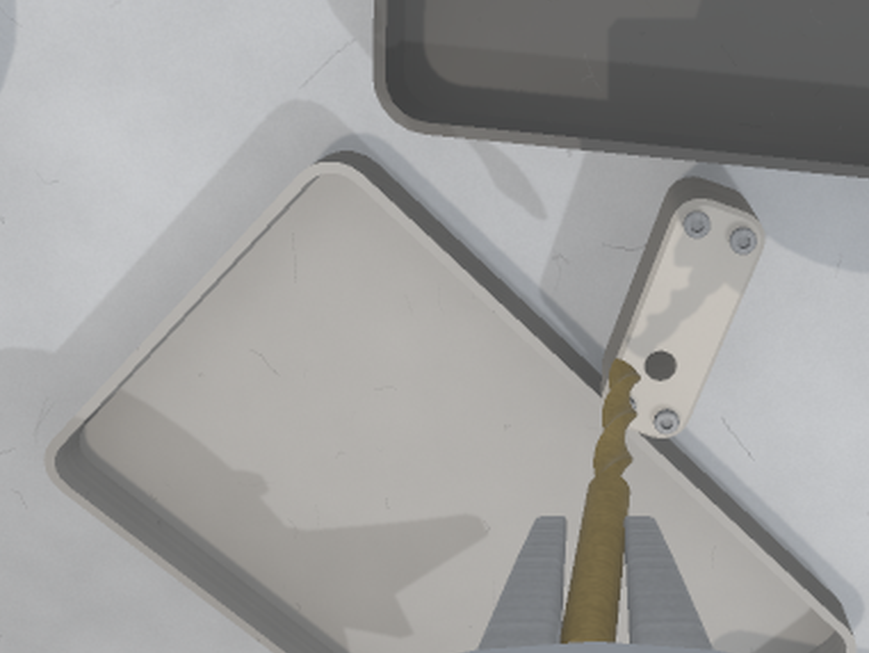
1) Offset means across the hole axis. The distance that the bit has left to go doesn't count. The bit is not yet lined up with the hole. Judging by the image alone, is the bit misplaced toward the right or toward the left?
Toward the left
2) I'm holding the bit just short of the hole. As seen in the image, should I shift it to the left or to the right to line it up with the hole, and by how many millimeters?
To the right, 7 mm
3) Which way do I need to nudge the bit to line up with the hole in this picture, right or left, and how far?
Right, 7 mm
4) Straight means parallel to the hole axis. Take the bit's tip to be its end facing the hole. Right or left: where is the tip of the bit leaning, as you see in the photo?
right
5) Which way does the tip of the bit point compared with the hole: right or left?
Right
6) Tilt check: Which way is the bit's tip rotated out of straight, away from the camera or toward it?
The tip is rotated 2° away from the camera.
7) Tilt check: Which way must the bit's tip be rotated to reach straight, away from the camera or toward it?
The tip must be rotated 2° toward the camera.
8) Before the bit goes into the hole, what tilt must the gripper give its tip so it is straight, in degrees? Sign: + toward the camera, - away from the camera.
+2°
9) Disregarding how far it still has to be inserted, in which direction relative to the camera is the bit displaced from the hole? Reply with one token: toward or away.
toward
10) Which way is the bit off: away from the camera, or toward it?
toward
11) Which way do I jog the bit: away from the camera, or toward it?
away
